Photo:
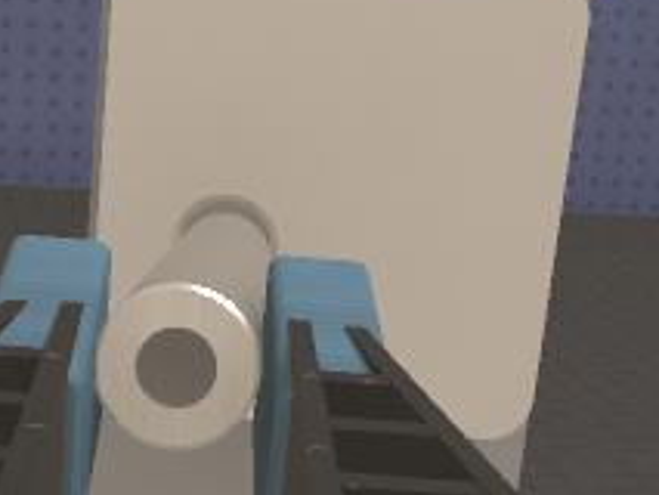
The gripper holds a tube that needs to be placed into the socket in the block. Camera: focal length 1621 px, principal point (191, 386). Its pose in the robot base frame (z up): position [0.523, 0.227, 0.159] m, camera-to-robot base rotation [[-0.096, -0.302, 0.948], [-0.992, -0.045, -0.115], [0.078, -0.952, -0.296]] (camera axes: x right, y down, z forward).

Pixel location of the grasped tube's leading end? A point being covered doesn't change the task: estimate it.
(223, 259)
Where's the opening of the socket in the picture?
(224, 246)
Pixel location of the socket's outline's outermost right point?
(269, 247)
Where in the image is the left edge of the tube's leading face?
(177, 259)
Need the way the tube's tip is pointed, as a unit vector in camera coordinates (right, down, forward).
[0.05, -0.16, 0.99]
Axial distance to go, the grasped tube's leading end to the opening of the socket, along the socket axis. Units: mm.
Hard to tell when looking along the axis: roughly 0 to 18 mm. A look from the side would help.
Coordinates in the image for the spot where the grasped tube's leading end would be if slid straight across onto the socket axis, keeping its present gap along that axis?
(223, 265)
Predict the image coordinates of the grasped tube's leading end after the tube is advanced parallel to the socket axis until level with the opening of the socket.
(225, 241)
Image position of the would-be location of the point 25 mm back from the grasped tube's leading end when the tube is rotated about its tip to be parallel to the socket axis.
(220, 301)
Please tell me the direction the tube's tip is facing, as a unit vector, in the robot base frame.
[0.98, -0.16, -0.14]
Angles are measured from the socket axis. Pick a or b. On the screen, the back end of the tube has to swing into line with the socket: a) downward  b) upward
a
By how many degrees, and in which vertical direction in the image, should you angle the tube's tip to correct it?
8° up
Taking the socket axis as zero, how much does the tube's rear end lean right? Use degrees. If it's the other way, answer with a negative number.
-1
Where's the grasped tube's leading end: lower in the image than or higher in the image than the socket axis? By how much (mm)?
Higher, 0.8 mm
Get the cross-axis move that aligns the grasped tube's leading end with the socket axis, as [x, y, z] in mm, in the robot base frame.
[0.0, 0.0, -0.8]
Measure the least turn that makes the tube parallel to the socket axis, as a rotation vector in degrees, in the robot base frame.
[-1, -8, 2]
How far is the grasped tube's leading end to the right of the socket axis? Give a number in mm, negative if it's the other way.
+0.1
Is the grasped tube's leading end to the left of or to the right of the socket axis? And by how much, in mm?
Right, 0.1 mm
